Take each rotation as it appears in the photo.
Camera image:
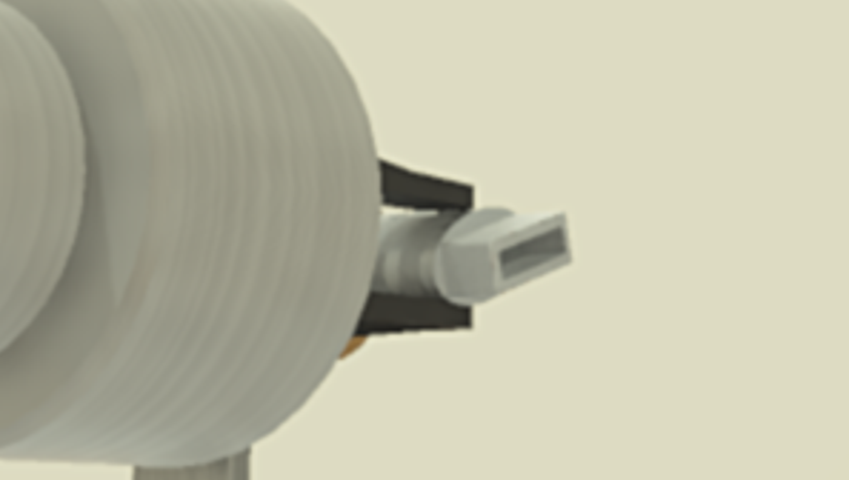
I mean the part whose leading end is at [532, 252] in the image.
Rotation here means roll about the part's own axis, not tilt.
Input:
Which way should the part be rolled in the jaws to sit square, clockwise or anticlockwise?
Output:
Clockwise
